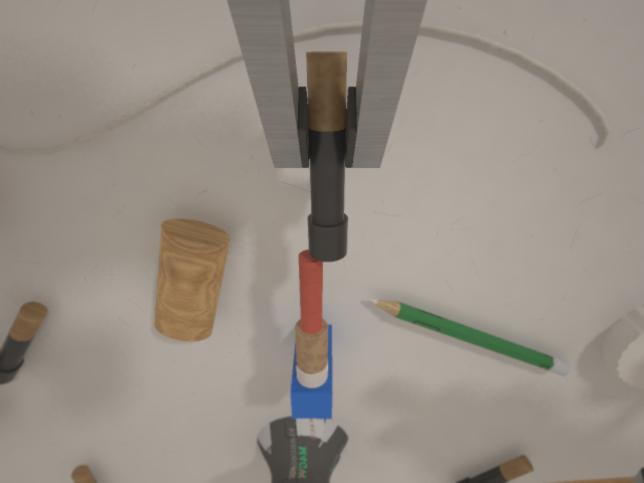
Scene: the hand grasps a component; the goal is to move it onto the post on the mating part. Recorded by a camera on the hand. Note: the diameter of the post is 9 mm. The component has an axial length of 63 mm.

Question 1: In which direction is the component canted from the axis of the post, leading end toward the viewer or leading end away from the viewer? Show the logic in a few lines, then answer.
Leading end at (327, 252)
50 mm back along its center line: (326, 104)
If it were straight, that would be at (330, 105)
The difference has a component of 1.1 px away from the viewer
At about 0.72 px/mm, that's 1.1 / 0.72 = 1.5 mm
Its tail end leans asin(1.5 / 50) = 2° that way, so its leading end points toward the viewer
=> Toward
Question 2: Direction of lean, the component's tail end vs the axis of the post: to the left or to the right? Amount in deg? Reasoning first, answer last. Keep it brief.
Leading end at (327, 252)
50 mm back along its center line: (326, 104)
If it were straight, that would be at (330, 105)
The difference has a component of 3.6 px to the left
At about 3.5 px/mm, that's 3.6 / 3.5 = 1.0 mm
Its tail end leans asin(1.0 / 50) = 1° that way, so its leading end points to the right
=> Left, 1°
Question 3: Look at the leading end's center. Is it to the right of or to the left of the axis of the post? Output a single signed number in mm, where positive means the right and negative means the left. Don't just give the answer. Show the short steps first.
Leading end at (327, 252), post at (310, 255)
Gap along the axis ≈ 1.8 mm
Pushed straight on, it lands at (327, 256)
Its miss has a component of 17.2 px to the right
Scale that way ≈ 2.76 px/mm
Offset = 17.2 / 2.76 = 6.2 mm
=> 6.2
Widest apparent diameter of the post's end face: 25 px
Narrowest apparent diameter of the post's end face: 14 px
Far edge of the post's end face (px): (310, 249)
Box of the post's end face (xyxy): [298, 249, 322, 263]
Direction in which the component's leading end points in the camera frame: [0.01, 0.86, 0.52]
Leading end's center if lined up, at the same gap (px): (310, 251)
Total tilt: 2°
